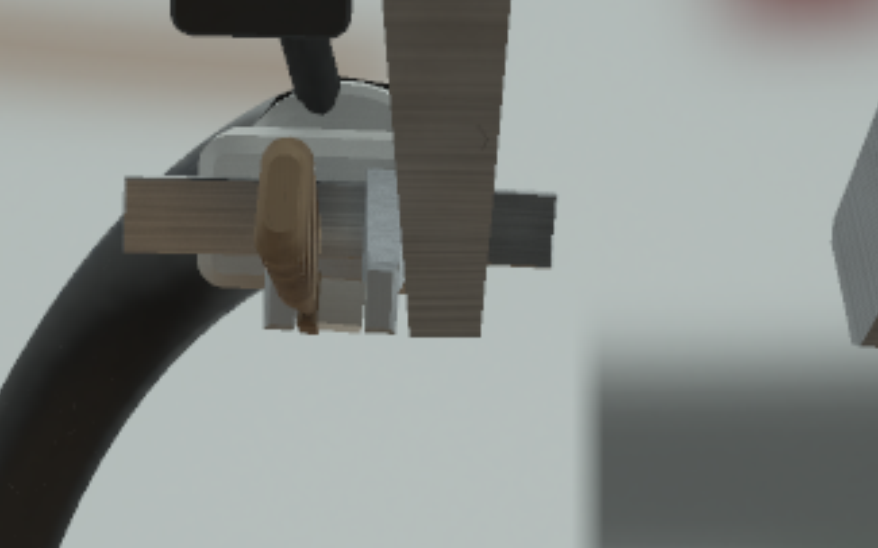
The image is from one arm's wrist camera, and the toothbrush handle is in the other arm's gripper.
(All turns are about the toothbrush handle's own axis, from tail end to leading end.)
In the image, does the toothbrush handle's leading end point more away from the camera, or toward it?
toward
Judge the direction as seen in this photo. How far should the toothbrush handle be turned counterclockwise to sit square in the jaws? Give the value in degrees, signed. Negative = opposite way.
3
